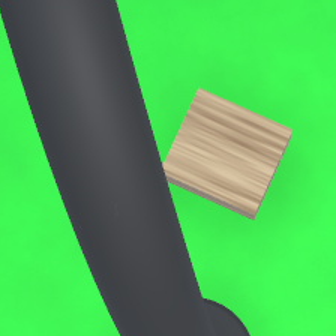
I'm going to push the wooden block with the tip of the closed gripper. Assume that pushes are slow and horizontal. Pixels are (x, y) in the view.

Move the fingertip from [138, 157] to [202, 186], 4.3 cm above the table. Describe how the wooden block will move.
It slides, and turns counterclockwise by about 30° (seen from above).

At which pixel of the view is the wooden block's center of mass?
[226, 155]

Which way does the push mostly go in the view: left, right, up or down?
right
